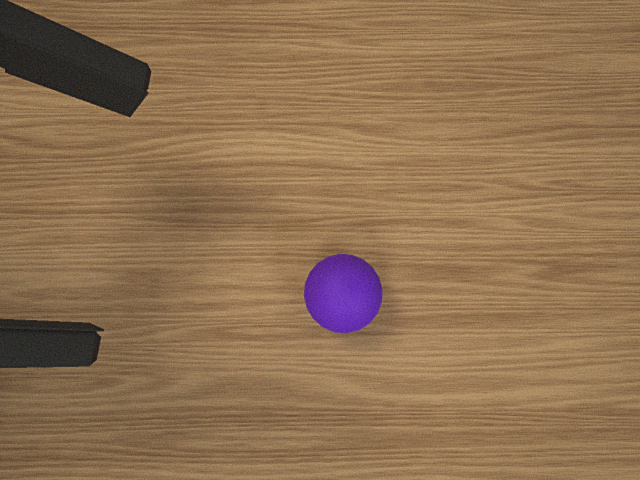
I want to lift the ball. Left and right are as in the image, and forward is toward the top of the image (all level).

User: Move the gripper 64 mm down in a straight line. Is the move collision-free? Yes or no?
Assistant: No
